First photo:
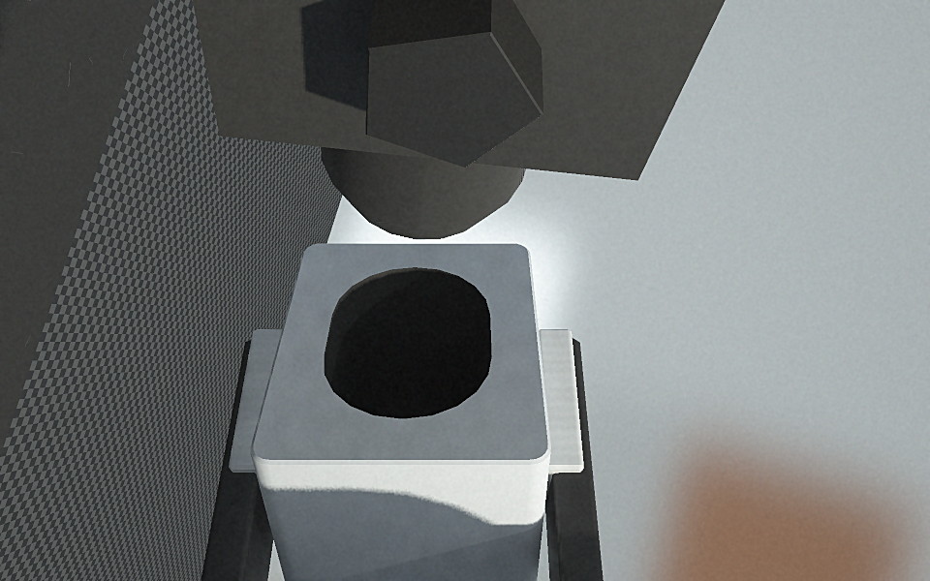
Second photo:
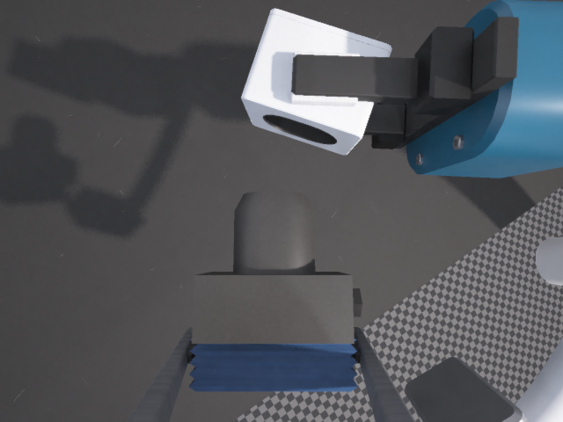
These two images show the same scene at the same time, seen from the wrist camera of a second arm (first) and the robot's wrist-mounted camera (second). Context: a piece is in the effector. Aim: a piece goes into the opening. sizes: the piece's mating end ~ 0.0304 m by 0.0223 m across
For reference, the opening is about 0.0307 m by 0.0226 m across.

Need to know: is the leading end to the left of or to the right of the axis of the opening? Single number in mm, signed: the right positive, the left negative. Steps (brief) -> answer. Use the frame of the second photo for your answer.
Leading end at (274, 195), opening at (299, 130)
Gap along the axis ≈ 27.5 mm
Pushed straight in, it lands at (297, 127)
Its miss has a component of 2.9 px to the left
Scale that way ≈ 2.58 px/mm
Offset = 2.9 / 2.58 = 1.1 mm
=> -1.1
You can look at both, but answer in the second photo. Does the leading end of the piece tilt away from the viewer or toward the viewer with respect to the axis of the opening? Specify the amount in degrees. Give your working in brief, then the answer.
If it were straight, the piece would be seen about 88° from end-on
It's seen about 79° from end-on
Its rear end leans 88 - 79 = 9° toward the viewer, so its leading end points away from the viewer
=> Away, 9 deg
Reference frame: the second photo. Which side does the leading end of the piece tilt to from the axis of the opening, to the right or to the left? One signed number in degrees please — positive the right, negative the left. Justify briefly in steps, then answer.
Leading end at (274, 195)
50 mm back along its center line: (274, 331)
If it were straight, that would be at (232, 319)
The difference has a component of 42.1 px to the right
At about 2.68 px/mm, that's 42.1 / 2.68 = 15.7 mm
Its rear end leans asin(15.7 / 50) = 18° that way, so its leading end points to the left
=> -18
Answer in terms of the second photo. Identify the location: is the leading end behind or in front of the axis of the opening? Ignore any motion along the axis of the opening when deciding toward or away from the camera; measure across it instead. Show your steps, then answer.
The second photo: leading end at (274, 195), opening at (299, 130)
The first photo: leading end at (422, 156), opening at (409, 334)
Let g be the gap along the axis, d the offset away from the second photo's camera, and s the offset to the right in the second photo
s ≈ -1.1 mm
In the second photo it looks 26.1 mm out along the axis: 0.97 g + 0.24 d = 26.1
In the first photo it looks 2.8 mm across the axis (right is positive): -0.99 d - 0.16 s = 2.8
Solving: g = 27.6 mm, d = -2.7 mm
=> In front
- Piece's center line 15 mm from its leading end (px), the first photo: (434, 57)
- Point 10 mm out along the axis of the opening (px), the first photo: (406, 278)
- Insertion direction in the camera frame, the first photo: [0.00, 0.77, 0.63]
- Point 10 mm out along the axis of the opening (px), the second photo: (291, 154)
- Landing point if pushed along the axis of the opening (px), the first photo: (429, 330)
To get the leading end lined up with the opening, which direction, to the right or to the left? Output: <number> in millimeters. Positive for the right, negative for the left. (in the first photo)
-2.8
